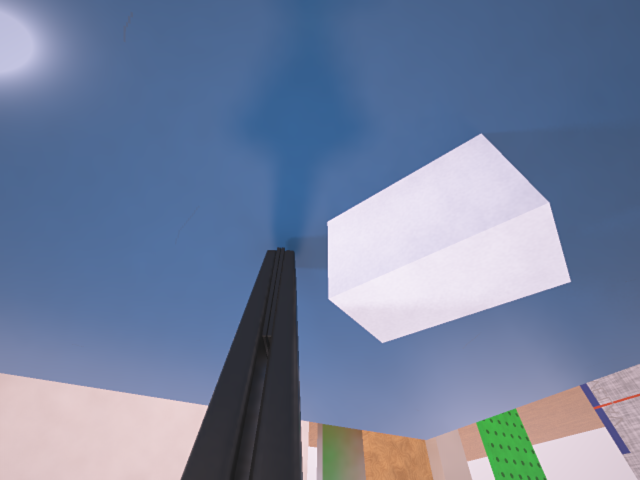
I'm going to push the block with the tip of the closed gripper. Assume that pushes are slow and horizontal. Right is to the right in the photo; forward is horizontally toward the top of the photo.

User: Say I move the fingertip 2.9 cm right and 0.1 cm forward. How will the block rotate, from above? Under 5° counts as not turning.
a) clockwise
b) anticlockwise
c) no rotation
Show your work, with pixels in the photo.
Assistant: The push goes from (282, 262) to (368, 261).
In the photo, it goes mostly right.
The center of mass is at (427, 246). Projected to the push's height, it's at (418, 222).
The push's line passes below the center of mass.
Pushing right, below the center of mass, turns it counterclockwise.
Answer: b

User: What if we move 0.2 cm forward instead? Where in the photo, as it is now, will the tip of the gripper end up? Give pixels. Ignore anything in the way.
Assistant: (282, 257)

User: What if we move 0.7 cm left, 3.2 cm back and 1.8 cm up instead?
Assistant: (266, 358)

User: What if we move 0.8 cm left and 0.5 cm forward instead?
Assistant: (255, 251)

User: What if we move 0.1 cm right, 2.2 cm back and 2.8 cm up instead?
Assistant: (281, 374)

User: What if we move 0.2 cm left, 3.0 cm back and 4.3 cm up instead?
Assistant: (270, 434)
